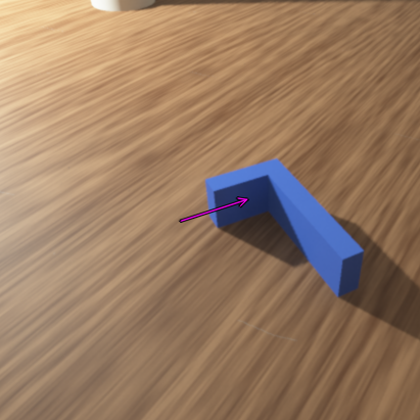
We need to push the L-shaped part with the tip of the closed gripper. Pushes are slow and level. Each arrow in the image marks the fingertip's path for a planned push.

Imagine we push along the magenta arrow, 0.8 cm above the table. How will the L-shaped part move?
It slides, and turns clockwise by about 30° (seen from above).
